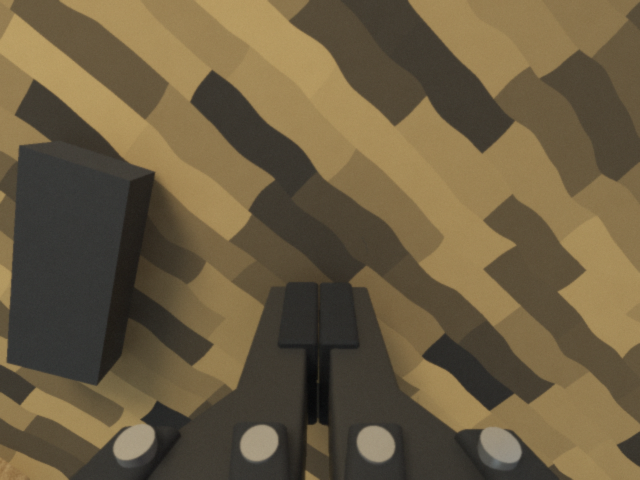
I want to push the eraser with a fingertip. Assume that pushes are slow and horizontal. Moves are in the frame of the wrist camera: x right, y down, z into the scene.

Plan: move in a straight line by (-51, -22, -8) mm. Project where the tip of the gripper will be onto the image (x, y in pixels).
(73, 224)

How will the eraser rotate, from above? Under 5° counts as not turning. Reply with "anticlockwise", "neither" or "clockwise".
anticlockwise

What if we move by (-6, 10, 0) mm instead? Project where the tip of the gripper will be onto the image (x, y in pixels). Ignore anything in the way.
(293, 363)

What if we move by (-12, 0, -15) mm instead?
(254, 339)
